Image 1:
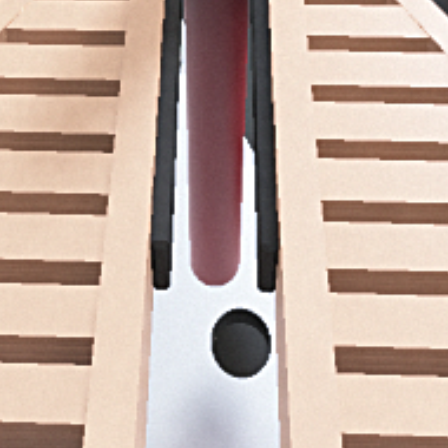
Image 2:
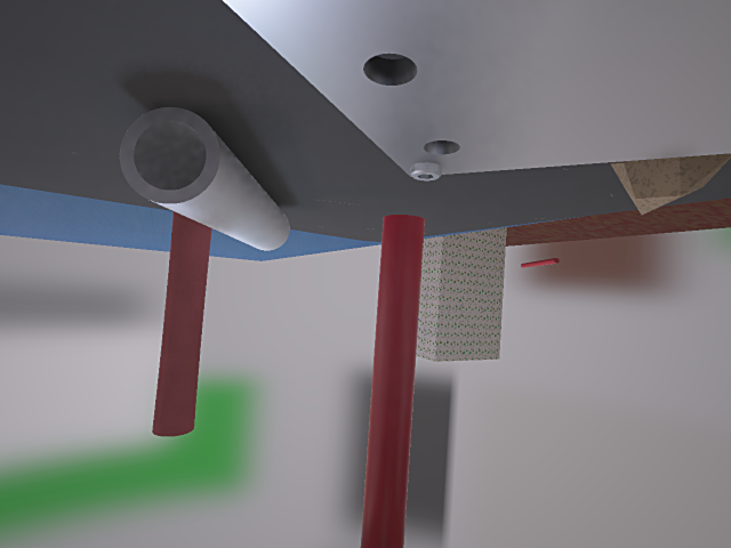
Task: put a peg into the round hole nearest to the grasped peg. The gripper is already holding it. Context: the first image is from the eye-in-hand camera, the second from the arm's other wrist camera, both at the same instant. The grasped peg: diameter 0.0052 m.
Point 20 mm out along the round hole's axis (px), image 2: [379, 225]
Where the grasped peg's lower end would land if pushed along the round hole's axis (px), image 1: [214, 342]
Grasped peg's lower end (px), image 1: [214, 258]
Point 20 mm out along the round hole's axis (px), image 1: [244, 253]

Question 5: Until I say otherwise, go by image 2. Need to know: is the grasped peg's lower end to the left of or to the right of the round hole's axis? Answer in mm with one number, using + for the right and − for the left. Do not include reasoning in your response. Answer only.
3.0

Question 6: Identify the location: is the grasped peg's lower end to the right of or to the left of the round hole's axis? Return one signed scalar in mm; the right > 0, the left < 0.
3.0
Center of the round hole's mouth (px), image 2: [390, 70]
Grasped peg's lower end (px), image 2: [404, 218]

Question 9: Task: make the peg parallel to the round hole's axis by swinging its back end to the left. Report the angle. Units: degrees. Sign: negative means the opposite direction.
0
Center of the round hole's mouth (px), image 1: [241, 342]

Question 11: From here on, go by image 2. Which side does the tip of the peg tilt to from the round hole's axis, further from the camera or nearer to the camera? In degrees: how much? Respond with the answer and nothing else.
0 degrees
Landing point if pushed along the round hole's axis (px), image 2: [413, 72]
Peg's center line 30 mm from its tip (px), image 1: [215, 85]
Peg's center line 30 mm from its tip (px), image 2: [387, 462]

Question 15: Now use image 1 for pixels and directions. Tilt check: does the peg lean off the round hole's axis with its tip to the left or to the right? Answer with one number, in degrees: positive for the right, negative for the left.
0

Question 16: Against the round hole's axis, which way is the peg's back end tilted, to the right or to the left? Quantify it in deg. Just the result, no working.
0 degrees
